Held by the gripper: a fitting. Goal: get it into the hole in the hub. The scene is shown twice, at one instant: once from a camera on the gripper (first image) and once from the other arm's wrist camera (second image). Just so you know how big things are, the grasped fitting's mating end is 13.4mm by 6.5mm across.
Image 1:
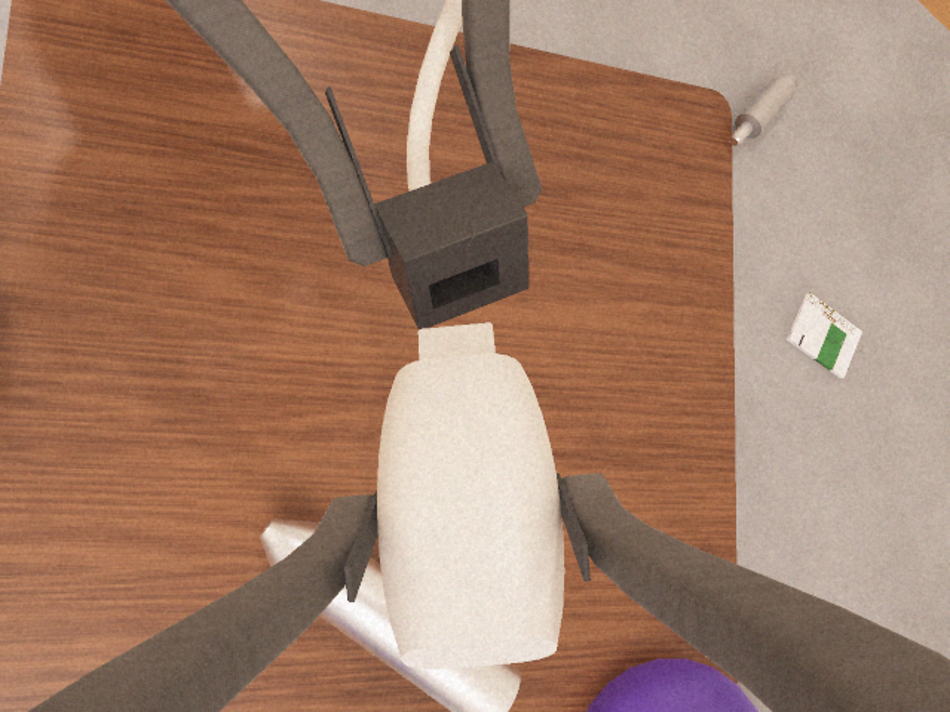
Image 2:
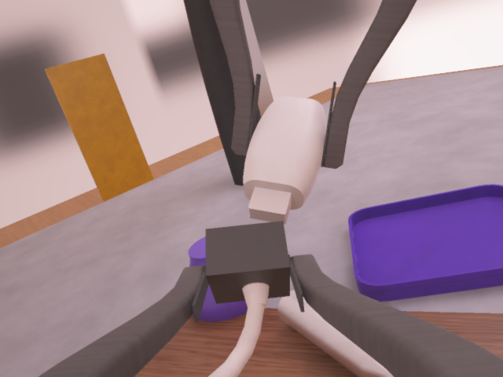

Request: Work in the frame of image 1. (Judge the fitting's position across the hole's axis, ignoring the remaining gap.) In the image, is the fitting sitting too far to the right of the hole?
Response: No
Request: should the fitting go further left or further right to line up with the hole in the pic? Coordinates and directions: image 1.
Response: further right
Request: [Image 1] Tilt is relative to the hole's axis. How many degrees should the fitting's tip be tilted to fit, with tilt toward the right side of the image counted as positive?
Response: -19°
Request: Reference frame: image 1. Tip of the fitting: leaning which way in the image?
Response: Right
